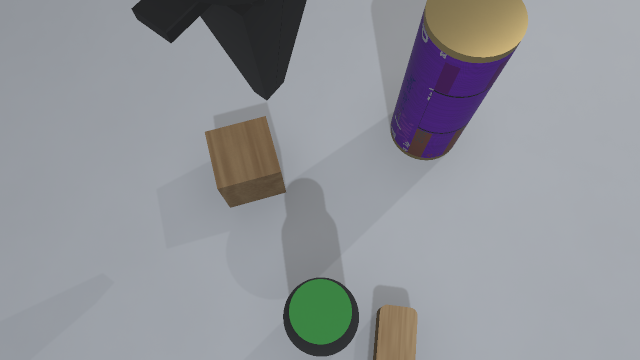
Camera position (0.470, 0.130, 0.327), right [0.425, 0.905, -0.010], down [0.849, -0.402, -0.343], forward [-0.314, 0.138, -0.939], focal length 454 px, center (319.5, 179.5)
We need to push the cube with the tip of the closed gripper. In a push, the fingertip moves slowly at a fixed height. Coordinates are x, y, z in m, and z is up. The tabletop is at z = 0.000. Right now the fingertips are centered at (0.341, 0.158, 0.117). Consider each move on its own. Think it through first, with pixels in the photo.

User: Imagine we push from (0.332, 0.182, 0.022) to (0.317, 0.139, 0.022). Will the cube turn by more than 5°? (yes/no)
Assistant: Center of mass: (247, 163)
Path: (308, 133) to (247, 140)
Looking along the push, its line passes 0.018 m right of the center of mass.
Pushing on the right turns it counterclockwise.
Answer: yes

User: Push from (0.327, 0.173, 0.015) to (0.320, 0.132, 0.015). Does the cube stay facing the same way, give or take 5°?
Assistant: Center of mass: (247, 163)
Path: (295, 137) to (241, 151)
Looking along the push, its line passes 0.014 m right of the center of mass.
Pushing on the right turns it counterclockwise.
Answer: No.

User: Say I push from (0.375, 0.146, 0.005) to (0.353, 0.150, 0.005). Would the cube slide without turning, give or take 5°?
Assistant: Center of mass: (247, 163)
Path: (289, 210) to (282, 183)
Looking along the push, its line passes 0.021 m right of the center of mass.
Pushing on the right turns it counterclockwise.
Answer: No

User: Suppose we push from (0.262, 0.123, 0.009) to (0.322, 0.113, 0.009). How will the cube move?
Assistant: Center of mass: (247, 163)
Path: (205, 98) to (220, 166)
Looking along the push, its line passes 0.021 m right of the center of mass.
Pushing on the right turns it counterclockwise.
Answer: It slides, and turns counterclockwise by about 35° (seen from above).

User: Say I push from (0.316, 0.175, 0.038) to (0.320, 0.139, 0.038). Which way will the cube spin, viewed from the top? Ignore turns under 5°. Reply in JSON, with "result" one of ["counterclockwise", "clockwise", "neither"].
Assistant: Center of mass: (247, 163)
Path: (290, 110) to (246, 134)
Looking along the push, its line passes 0.013 m right of the center of mass.
Pushing on the right turns it counterclockwise.
Answer: {"result": "counterclockwise"}
